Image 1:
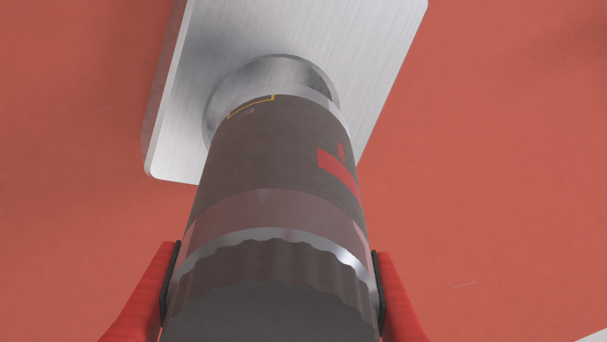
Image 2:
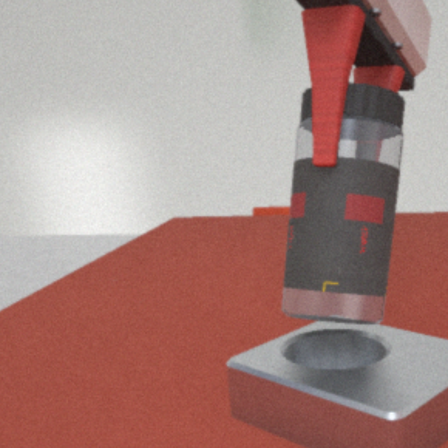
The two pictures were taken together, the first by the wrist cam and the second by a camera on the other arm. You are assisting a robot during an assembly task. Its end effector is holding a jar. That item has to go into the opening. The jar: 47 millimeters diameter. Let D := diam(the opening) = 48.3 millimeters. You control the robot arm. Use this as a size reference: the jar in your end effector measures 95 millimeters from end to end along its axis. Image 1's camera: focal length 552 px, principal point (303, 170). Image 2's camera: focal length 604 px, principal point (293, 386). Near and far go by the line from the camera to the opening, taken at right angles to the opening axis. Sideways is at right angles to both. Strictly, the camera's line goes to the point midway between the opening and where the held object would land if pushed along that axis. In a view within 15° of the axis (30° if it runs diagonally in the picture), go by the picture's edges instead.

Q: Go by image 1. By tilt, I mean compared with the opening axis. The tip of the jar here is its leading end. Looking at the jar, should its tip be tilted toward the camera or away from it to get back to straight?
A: toward

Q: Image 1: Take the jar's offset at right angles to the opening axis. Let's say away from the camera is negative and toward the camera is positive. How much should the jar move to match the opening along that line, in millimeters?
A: +1.4 mm

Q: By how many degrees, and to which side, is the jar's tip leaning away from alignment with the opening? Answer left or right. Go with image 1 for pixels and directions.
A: 14 degrees, right

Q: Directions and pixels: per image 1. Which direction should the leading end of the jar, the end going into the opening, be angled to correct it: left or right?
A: left

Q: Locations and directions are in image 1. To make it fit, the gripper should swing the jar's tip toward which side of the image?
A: Left

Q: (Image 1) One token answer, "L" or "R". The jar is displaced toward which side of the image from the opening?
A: L

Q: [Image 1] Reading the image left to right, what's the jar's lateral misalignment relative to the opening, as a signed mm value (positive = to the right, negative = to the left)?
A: -0.7 mm
